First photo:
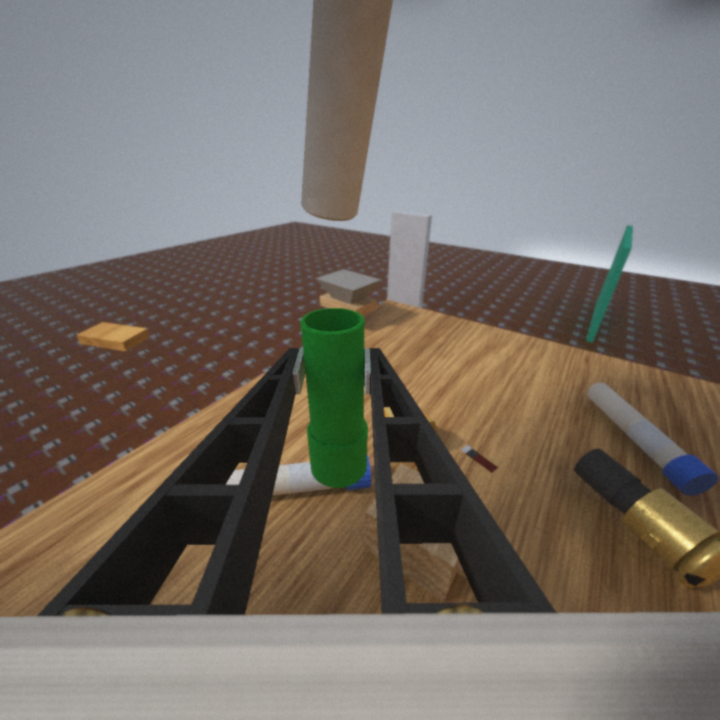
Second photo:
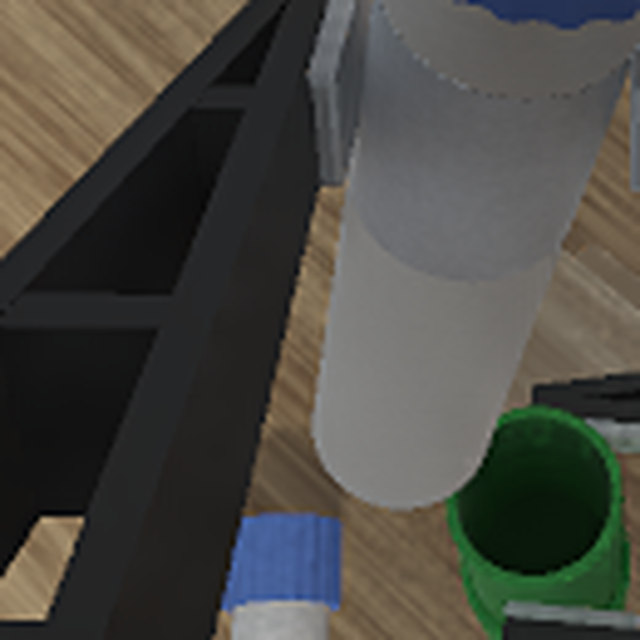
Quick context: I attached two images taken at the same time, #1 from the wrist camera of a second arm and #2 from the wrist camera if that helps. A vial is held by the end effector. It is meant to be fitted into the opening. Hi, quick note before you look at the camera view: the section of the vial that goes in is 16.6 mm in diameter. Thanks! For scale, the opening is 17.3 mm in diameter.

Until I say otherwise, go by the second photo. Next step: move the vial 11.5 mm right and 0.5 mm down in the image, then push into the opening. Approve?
Not yet. Tilt the vial's tail end 11° left and 9° down in the image, pivoting on its leading end. Then make that move, and guide it straight in.
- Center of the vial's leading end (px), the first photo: (329, 211)
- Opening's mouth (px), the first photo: (332, 319)
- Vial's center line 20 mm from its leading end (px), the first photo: (338, 131)
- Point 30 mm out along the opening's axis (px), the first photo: (328, 214)
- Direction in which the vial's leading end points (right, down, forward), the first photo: [-0.17, 0.75, 0.64]
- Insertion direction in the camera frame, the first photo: [0.00, 0.86, 0.51]
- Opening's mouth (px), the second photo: (534, 494)
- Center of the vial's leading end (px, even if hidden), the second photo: (401, 426)
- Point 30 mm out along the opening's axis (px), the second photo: (522, 431)
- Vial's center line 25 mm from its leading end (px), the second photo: (431, 310)
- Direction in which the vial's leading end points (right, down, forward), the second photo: [-0.21, 0.56, 0.80]
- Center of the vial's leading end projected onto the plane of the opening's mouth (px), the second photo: (430, 489)
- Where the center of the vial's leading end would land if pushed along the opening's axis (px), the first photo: (333, 305)
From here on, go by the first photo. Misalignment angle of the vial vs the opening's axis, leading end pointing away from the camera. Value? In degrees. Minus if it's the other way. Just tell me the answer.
11
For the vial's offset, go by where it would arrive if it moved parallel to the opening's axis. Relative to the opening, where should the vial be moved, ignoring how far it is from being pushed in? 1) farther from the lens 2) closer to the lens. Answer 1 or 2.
2
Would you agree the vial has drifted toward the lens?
No
